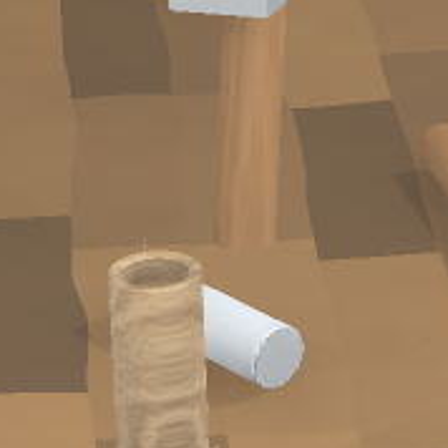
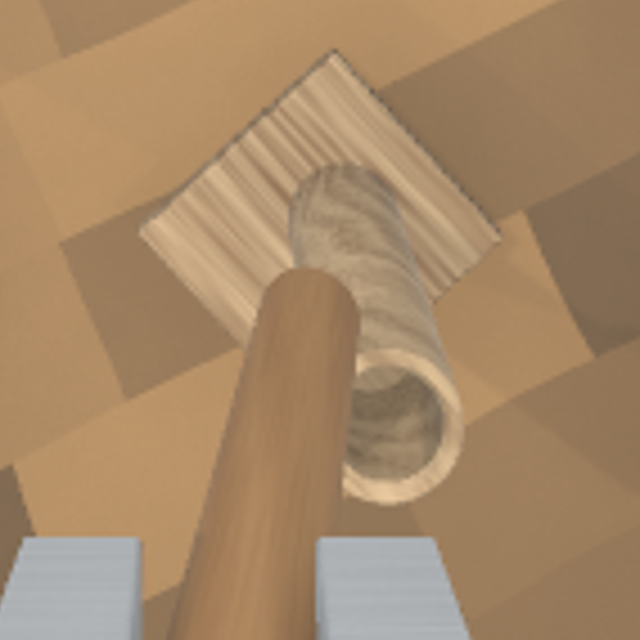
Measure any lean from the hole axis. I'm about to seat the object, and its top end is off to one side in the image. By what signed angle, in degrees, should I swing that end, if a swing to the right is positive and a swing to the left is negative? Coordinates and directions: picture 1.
-4.0°

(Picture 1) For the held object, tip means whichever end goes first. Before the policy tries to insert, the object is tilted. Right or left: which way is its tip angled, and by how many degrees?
Left, 4.0 degrees

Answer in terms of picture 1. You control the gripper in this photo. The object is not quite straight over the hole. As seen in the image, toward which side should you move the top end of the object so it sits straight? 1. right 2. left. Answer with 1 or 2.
2

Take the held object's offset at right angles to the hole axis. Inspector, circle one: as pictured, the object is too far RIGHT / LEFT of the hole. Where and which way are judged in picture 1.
Right

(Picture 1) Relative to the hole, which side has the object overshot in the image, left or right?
Right

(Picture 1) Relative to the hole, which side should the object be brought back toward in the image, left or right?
Left

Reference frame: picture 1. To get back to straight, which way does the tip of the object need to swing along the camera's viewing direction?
Away from the camera

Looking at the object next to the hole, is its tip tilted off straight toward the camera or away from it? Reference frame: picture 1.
Its tip is tilted off toward the camera.

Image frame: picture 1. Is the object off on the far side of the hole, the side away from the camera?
Yes

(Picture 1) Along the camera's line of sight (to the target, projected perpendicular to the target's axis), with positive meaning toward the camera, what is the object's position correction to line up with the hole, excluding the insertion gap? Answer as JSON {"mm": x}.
{"mm": 2.7}
